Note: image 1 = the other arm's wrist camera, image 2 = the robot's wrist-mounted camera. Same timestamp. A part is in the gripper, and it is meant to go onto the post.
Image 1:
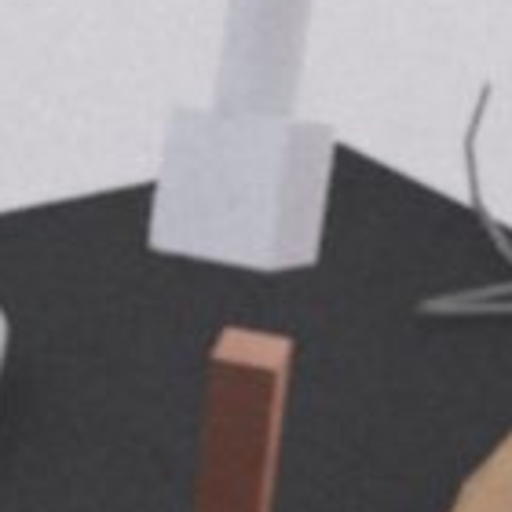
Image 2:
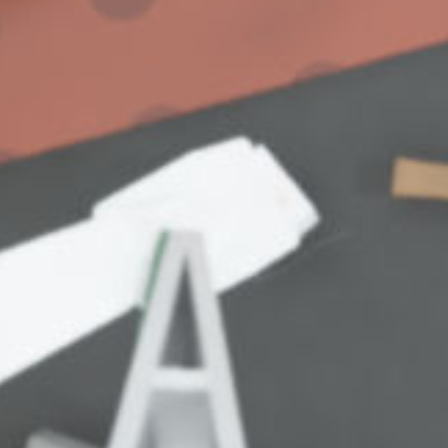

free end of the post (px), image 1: (251, 348)
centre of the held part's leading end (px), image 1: (232, 255)
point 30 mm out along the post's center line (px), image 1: (277, 127)
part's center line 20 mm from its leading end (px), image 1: (256, 99)
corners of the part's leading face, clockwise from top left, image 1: (145, 247), (200, 241), (317, 264), (268, 271)
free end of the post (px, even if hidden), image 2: (230, 182)
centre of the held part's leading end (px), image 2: (223, 215)
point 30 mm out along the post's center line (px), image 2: (207, 161)
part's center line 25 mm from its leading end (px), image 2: (154, 247)
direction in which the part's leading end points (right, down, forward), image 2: [0.19, -0.05, 0.98]
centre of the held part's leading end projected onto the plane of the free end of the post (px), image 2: (230, 220)
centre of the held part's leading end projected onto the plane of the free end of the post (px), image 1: (224, 330)

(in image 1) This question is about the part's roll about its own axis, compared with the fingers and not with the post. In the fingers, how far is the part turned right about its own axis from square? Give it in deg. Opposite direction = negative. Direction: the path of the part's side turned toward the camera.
31

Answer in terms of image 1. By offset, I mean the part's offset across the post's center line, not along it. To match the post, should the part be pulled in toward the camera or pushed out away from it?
Pulled in

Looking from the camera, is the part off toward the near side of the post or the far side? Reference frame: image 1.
Far side

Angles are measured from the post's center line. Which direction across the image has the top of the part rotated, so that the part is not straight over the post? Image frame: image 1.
Right

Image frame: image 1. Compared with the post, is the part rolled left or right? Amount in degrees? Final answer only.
13 degrees left

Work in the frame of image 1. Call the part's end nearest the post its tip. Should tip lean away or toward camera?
away

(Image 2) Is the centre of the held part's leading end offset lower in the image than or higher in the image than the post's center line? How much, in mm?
6 mm lower

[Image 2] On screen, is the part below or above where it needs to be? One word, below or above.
below
